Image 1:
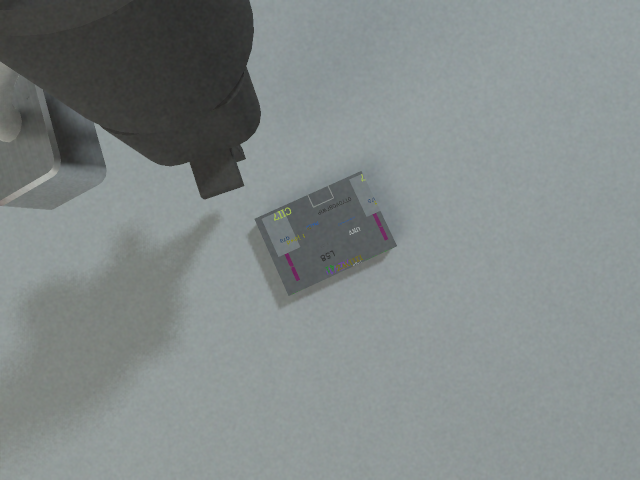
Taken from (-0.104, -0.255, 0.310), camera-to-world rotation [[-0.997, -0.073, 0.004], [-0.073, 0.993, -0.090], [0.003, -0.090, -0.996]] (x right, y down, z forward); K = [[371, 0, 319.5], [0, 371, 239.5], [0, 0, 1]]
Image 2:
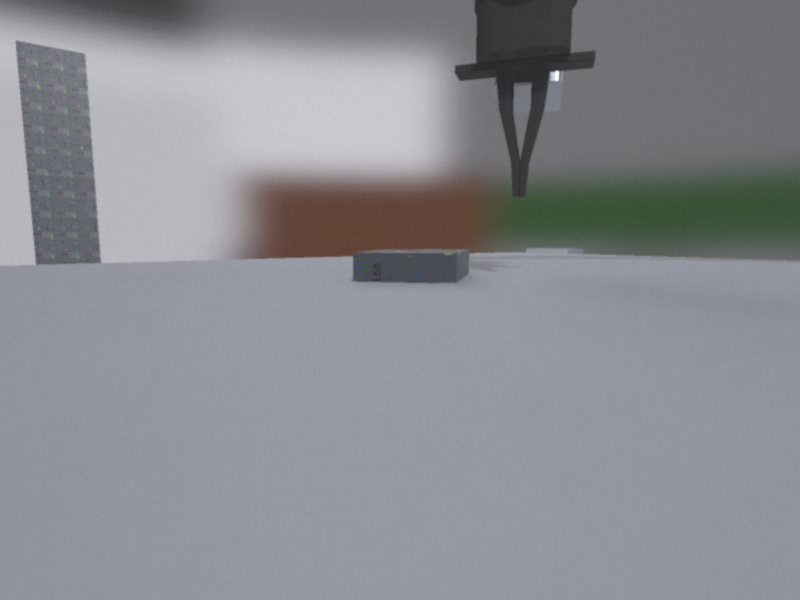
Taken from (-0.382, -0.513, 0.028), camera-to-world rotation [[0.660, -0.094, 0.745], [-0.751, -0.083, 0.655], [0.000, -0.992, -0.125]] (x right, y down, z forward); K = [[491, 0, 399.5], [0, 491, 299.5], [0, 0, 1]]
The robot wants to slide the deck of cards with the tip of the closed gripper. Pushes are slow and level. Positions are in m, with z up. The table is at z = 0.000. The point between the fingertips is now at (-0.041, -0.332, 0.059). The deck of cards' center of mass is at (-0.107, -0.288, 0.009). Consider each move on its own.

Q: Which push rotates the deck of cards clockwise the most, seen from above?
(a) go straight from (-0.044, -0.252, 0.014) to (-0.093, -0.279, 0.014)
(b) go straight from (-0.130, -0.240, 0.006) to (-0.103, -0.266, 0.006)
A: (b)
